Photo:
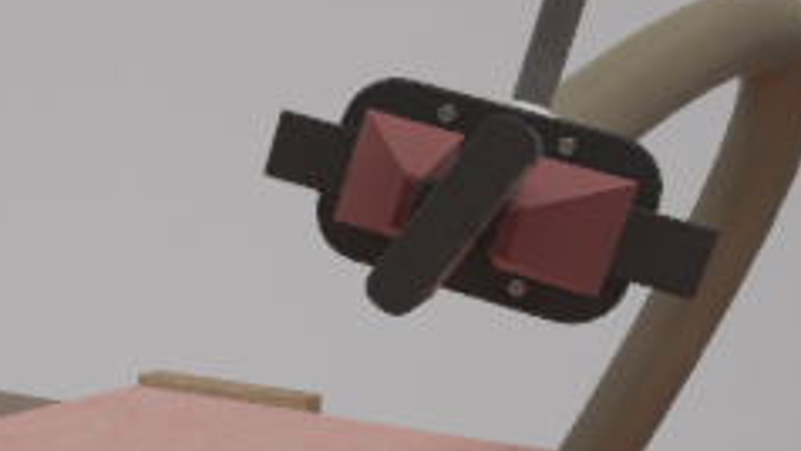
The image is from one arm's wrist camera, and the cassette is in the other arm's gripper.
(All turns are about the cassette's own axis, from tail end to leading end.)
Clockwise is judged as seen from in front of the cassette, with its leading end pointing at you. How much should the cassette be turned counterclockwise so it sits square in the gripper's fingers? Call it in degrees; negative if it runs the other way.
20

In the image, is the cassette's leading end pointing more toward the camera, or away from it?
toward

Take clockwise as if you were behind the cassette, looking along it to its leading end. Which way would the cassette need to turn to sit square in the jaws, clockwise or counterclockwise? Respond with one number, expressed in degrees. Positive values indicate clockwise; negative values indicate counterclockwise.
20

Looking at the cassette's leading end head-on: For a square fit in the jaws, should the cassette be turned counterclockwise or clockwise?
counterclockwise

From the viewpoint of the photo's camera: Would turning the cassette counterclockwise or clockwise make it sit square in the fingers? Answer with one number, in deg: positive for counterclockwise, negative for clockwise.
20
